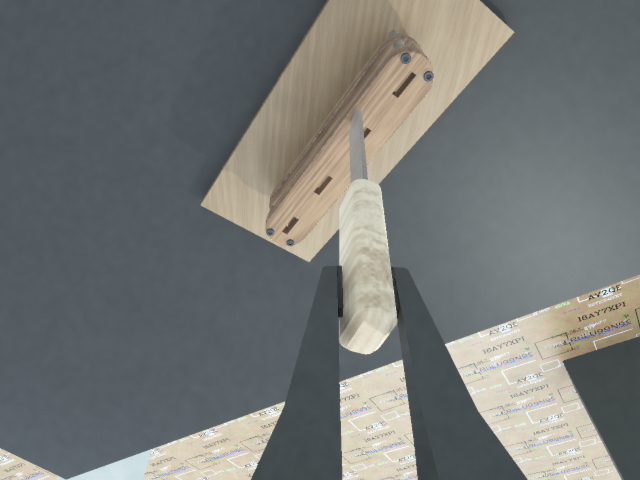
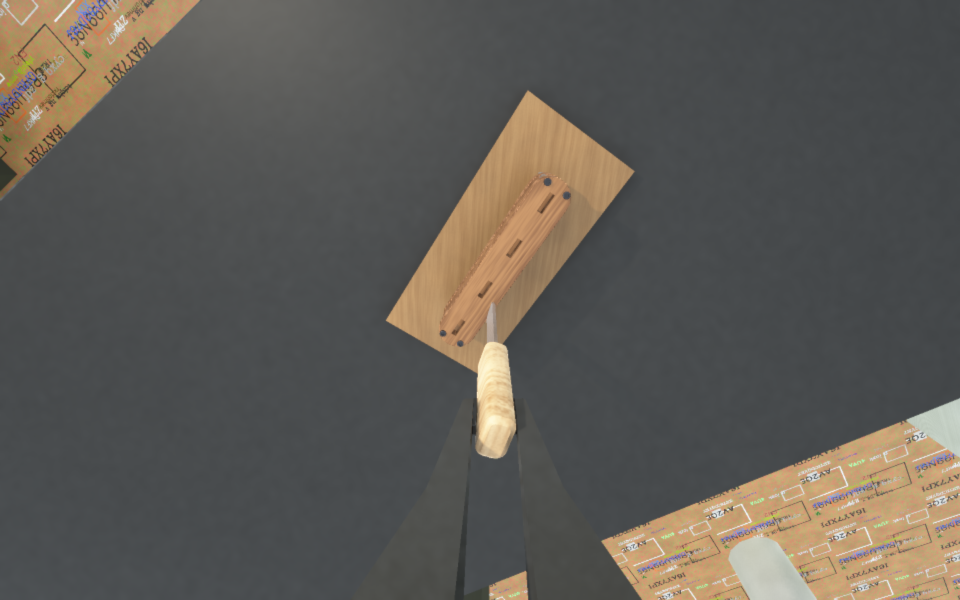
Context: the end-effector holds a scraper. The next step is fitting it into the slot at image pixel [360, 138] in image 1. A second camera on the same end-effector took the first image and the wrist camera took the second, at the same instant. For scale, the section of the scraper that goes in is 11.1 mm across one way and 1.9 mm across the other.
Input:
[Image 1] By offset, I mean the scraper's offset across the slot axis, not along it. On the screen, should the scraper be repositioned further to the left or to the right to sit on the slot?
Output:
It should be repositioned further to the right.

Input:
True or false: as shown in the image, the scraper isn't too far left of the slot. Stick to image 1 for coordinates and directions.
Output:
False

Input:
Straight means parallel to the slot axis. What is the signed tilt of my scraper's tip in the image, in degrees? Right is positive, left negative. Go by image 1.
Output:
2°

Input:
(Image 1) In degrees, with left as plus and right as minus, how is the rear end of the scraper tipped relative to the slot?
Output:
+2°

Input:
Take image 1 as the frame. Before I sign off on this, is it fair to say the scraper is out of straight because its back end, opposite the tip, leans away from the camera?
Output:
Yes

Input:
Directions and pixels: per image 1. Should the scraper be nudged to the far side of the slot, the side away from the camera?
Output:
Yes

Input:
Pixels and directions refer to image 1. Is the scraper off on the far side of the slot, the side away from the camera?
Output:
No

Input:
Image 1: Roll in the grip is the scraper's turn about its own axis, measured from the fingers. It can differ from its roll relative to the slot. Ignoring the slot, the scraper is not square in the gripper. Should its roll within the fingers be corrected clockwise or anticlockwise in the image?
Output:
Anticlockwise

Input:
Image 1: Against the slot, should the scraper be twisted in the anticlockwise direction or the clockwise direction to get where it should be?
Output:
clockwise

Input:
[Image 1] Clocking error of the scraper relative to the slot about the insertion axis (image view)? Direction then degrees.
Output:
CCW 15 deg

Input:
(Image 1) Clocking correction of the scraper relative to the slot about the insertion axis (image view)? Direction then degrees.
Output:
CW 15 deg
